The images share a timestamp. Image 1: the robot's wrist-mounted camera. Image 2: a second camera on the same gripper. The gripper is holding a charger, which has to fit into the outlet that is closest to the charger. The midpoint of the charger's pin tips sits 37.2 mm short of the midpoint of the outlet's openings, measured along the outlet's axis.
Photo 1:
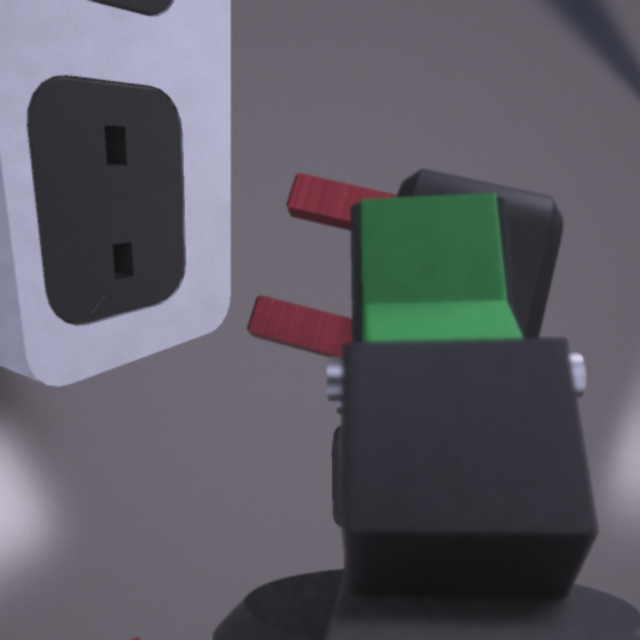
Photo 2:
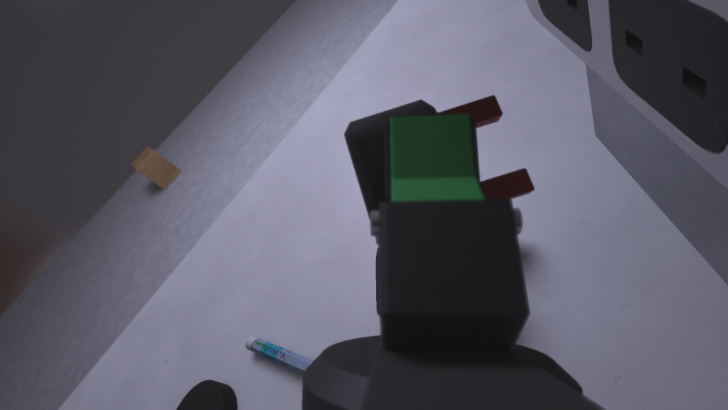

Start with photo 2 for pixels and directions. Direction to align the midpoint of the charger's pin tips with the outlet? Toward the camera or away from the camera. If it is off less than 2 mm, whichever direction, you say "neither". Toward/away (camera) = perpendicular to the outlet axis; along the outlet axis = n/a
away

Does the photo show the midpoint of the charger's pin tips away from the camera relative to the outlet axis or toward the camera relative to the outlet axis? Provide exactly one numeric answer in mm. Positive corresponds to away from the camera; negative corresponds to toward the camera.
-2.8

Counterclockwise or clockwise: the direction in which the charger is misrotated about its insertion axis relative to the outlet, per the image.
clockwise

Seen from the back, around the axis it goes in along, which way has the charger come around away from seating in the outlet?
Clockwise

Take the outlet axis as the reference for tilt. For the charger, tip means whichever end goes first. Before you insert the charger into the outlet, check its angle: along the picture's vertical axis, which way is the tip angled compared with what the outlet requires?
Down

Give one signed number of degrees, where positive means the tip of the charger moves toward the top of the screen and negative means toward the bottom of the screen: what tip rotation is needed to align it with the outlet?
8

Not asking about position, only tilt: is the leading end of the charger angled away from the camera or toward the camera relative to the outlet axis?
away

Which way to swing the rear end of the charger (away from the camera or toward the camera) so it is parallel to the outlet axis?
away
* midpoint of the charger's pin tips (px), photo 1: (273, 253)
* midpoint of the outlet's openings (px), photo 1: (119, 205)
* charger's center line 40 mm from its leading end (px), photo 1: (513, 312)
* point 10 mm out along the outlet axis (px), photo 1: (156, 210)
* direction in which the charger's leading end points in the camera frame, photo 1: [-0.96, -0.26, 0.15]
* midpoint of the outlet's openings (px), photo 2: (661, 61)
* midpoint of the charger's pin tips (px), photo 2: (512, 143)
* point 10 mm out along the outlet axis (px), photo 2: (615, 82)
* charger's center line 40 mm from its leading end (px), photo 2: (371, 187)
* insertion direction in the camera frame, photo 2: [0.85, -0.40, -0.35]
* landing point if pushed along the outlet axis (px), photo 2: (672, 69)
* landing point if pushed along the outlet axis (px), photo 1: (120, 226)
